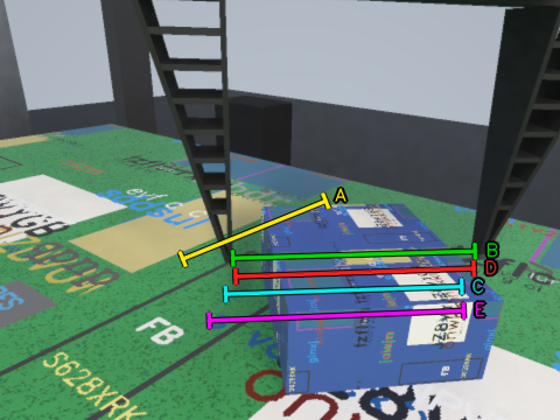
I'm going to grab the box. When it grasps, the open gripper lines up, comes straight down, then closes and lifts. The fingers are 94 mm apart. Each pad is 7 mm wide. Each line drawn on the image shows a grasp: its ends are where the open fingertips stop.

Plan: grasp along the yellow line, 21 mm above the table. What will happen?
It slips out as the fingers close.
